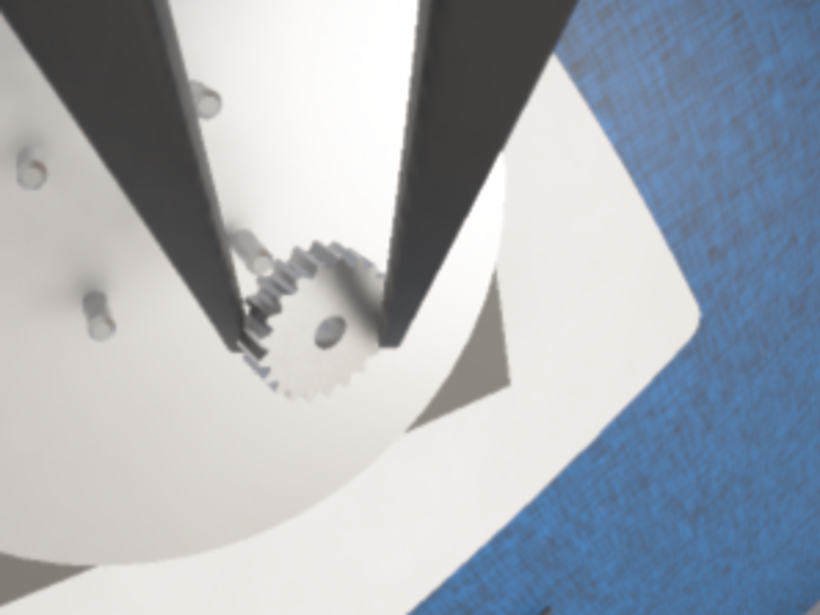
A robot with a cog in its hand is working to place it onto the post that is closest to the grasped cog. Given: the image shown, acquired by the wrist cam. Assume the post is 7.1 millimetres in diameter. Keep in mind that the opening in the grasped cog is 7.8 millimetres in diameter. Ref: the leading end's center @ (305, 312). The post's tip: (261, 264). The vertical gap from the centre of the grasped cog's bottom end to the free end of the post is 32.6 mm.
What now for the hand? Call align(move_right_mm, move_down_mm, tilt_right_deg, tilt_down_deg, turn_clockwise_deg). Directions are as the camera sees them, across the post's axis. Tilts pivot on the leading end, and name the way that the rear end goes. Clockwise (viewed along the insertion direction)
align(0.1, 1.6, -14, -6, 0)
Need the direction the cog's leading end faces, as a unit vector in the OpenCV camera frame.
[-0.52, -0.55, 0.66]
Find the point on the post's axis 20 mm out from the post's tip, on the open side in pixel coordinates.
(287, 295)
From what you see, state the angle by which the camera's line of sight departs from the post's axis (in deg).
27°
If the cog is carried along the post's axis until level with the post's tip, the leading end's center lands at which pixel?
(261, 258)
